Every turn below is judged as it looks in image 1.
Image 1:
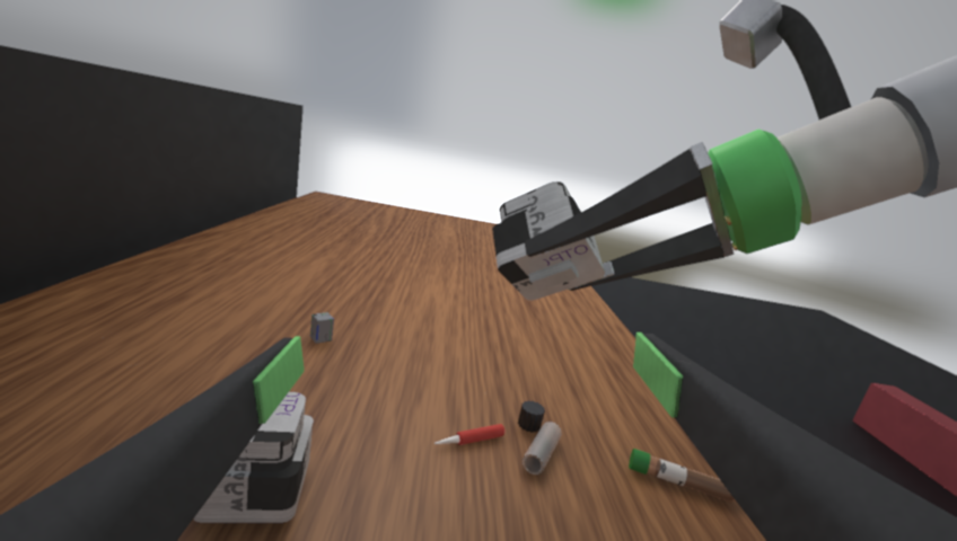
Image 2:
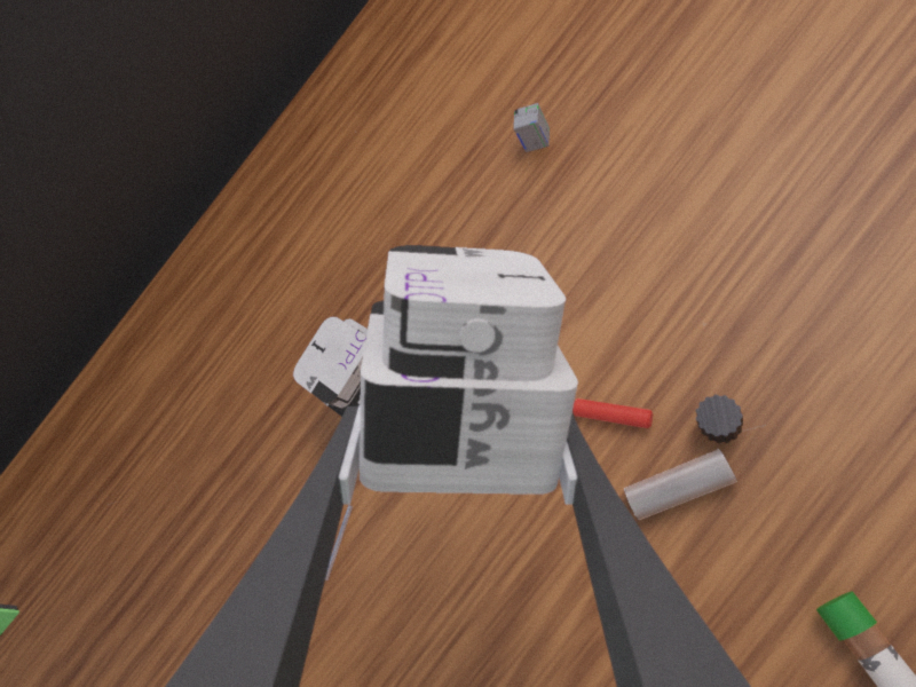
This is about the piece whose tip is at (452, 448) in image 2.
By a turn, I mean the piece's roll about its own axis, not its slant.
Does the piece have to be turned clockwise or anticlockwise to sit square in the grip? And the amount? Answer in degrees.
anticlockwise, 4.5 degrees
